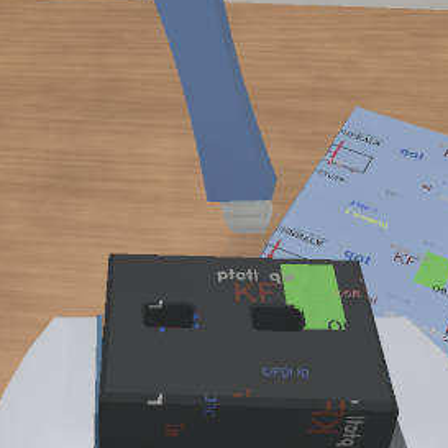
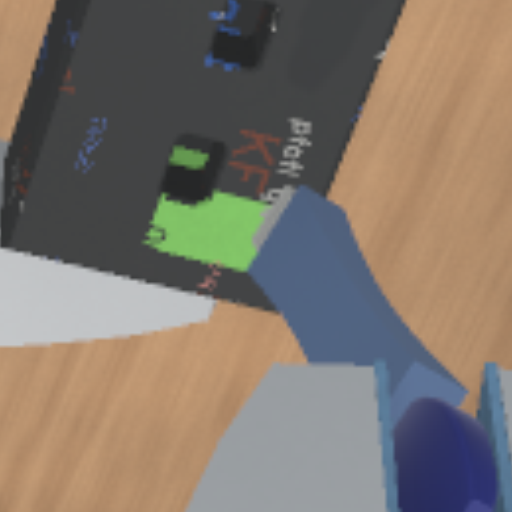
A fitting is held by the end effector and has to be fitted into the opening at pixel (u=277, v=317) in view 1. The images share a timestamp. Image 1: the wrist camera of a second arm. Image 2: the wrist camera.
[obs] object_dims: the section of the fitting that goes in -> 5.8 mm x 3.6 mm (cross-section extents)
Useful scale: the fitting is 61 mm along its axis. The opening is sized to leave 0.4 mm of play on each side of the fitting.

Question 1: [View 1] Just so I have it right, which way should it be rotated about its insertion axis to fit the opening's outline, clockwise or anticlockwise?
Anticlockwise

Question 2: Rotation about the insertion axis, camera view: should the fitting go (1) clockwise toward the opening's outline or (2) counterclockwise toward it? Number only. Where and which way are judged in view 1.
2

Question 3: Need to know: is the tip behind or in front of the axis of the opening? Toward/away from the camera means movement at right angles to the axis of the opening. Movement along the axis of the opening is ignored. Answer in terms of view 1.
Behind

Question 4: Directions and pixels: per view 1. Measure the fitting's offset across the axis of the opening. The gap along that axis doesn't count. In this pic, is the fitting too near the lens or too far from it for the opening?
Too far

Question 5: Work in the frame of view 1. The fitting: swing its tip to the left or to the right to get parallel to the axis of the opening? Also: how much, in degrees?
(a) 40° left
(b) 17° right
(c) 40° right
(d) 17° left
d

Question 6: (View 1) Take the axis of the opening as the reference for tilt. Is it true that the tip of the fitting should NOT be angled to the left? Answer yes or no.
no

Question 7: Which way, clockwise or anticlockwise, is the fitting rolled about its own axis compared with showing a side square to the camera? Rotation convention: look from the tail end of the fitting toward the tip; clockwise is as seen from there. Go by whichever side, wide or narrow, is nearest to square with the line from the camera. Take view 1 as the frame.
Clockwise
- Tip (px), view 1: (252, 226)
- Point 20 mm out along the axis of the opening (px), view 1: (294, 198)
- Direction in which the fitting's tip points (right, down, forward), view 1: [0.29, 0.80, 0.53]
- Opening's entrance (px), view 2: (193, 170)
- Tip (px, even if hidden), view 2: (282, 217)
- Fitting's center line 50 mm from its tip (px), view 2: (419, 453)
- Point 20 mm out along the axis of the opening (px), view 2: (203, 302)
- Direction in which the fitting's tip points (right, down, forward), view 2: [-0.13, -0.20, 0.97]
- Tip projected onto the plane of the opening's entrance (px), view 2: (273, 153)
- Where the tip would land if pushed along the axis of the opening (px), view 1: (245, 283)
